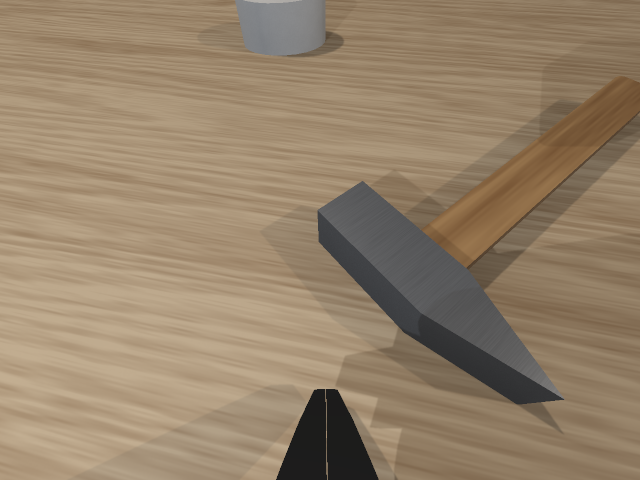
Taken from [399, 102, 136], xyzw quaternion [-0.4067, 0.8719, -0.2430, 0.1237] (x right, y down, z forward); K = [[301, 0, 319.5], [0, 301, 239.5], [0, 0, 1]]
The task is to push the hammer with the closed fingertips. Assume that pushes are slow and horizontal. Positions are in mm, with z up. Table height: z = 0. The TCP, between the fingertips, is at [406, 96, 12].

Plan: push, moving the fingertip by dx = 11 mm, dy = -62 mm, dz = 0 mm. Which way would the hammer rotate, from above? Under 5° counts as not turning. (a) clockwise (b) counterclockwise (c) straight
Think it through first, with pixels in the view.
The push goes from [325, 397] to [415, 275].
In the view, it goes mostly up.
The center of mass is at [422, 259].
The push's line passes through the center of mass.
Pushing up, through the center of mass, slides it with almost no turn.
Answer: c

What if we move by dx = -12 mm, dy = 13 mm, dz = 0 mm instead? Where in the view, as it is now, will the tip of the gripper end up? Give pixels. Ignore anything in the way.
[320, 455]
